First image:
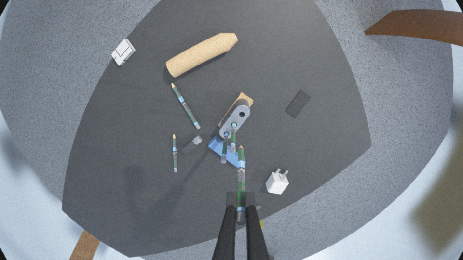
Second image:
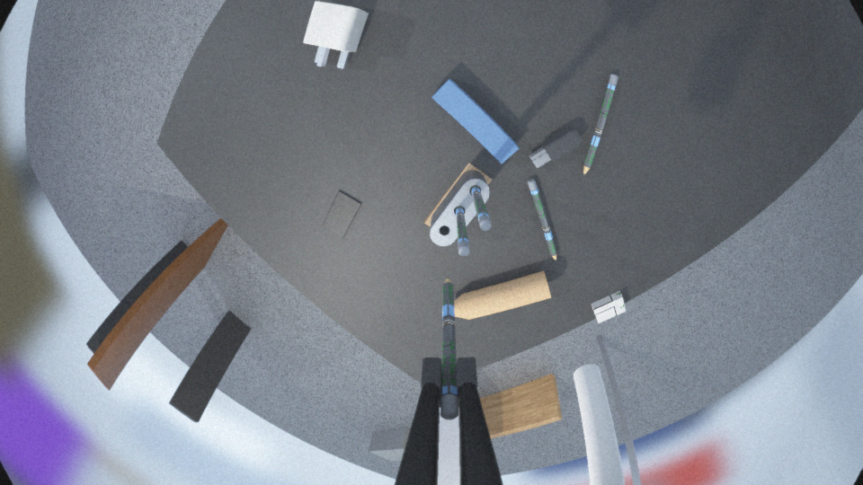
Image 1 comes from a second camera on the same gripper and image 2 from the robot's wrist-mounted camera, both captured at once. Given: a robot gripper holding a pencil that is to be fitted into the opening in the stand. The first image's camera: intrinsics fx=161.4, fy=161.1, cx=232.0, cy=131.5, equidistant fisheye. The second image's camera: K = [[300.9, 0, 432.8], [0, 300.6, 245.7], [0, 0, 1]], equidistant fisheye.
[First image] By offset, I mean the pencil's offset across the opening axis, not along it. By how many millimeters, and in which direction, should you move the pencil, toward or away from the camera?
2.8 mm toward the camera

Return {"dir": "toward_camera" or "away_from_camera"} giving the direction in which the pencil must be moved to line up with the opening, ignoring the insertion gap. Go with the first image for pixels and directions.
{"dir": "toward_camera"}

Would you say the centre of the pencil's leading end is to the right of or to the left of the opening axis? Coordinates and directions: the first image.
left

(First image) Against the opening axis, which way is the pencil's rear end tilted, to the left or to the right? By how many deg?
0 deg

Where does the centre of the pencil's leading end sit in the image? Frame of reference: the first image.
[240, 145]

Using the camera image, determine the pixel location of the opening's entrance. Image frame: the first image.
[241, 114]

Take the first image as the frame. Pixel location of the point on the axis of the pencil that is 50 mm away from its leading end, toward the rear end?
[241, 176]

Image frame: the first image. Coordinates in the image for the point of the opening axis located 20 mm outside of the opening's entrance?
[242, 120]

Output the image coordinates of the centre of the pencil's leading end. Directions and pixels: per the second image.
[447, 277]

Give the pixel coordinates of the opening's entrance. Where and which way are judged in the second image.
[444, 230]

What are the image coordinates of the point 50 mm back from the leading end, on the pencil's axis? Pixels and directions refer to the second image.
[448, 333]

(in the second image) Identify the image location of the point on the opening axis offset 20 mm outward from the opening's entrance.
[444, 241]

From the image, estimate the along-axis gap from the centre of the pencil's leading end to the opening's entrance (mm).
75.5 mm

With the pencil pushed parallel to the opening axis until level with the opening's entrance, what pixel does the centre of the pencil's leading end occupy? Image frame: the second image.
[447, 227]

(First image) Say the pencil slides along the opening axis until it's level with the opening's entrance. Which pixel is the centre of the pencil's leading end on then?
[240, 116]
